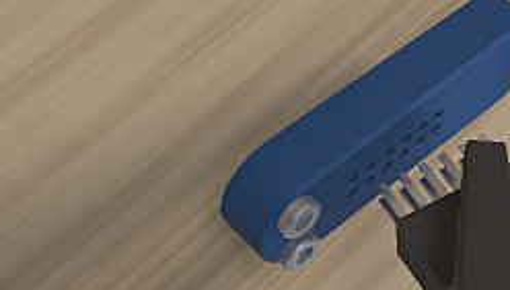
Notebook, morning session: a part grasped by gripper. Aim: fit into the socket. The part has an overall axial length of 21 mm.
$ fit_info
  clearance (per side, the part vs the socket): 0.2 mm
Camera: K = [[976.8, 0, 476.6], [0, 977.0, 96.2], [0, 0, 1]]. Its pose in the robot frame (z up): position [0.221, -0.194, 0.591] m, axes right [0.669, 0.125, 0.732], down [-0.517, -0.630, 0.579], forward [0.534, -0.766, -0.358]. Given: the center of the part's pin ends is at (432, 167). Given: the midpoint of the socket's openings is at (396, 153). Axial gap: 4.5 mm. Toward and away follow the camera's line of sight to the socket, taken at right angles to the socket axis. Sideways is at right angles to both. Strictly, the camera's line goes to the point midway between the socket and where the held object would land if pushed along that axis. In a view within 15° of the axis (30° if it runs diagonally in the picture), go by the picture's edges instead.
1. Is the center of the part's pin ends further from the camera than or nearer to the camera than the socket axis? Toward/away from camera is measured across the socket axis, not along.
further
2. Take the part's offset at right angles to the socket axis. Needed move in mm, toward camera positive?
3.4 mm
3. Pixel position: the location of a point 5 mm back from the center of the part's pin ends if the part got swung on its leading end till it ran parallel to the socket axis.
(456, 188)
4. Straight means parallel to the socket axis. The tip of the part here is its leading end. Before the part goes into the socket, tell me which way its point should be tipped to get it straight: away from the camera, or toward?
Toward
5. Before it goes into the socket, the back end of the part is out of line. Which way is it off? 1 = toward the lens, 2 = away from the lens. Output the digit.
1
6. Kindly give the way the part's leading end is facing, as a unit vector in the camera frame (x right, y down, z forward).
[-0.55, -0.61, 0.56]
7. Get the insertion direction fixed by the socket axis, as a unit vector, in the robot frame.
[0.00, 0.00, -1.00]
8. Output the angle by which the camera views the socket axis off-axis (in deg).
68°
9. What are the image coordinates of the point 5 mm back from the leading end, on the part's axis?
(450, 190)
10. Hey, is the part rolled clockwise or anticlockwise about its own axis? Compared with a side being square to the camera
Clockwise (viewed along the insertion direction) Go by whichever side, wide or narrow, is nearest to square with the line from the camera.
clockwise
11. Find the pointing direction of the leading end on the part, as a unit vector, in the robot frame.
[0.25, -0.11, -0.96]
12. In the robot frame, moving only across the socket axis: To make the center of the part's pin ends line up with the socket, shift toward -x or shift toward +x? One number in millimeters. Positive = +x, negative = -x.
-3.2
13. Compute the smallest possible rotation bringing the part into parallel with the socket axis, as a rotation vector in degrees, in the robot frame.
[7, 14, 0]
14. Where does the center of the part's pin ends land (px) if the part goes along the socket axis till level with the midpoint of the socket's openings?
(411, 150)
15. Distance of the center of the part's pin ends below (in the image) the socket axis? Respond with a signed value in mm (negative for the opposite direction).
-1.8
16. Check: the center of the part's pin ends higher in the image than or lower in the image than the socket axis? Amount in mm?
higher, 1.8 mm
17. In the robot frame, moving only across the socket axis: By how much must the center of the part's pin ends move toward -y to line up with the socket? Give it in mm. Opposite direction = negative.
-2.1
